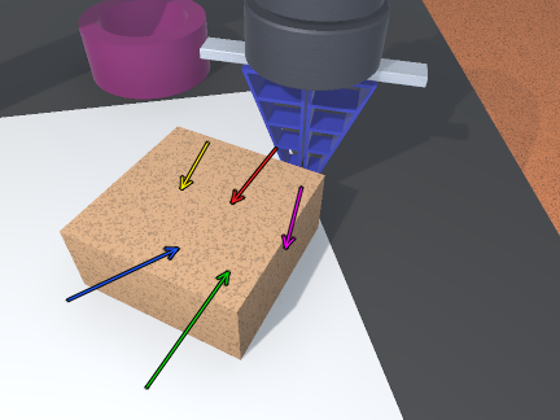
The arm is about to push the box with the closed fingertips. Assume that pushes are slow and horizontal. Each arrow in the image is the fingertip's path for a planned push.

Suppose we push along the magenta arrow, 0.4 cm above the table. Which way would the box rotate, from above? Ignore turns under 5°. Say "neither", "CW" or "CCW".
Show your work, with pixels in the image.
The push goes from (301, 187) to (286, 247).
In the image, it goes mostly down.
The center of mass is at (205, 229). Projected to the push's height, it's at (208, 249).
The push's line passes right of the center of mass.
Pushing down, right of the center of mass, turns it clockwise.
Answer: CW
